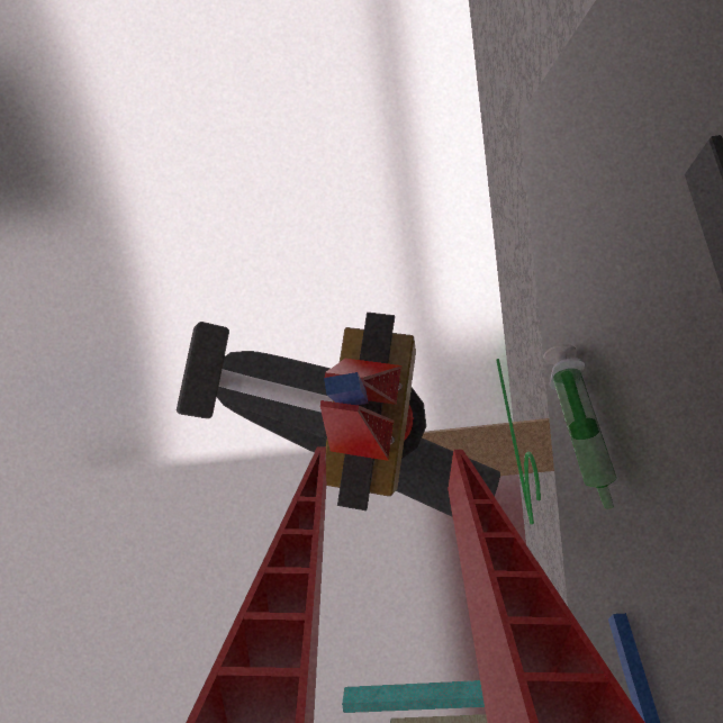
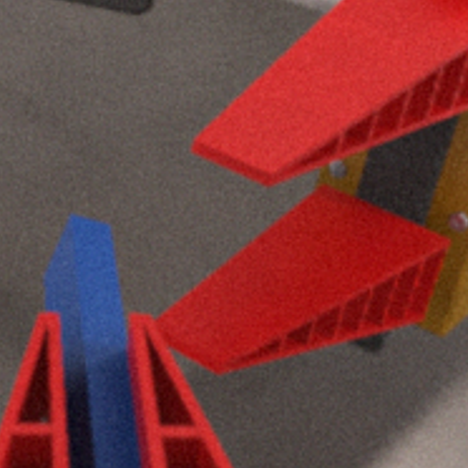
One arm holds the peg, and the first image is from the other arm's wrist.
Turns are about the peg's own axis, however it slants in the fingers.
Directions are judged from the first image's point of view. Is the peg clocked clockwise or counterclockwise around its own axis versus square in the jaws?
Counterclockwise
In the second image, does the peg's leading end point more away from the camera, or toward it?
Away
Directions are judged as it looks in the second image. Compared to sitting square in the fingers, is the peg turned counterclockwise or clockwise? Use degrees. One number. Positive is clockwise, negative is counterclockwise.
18
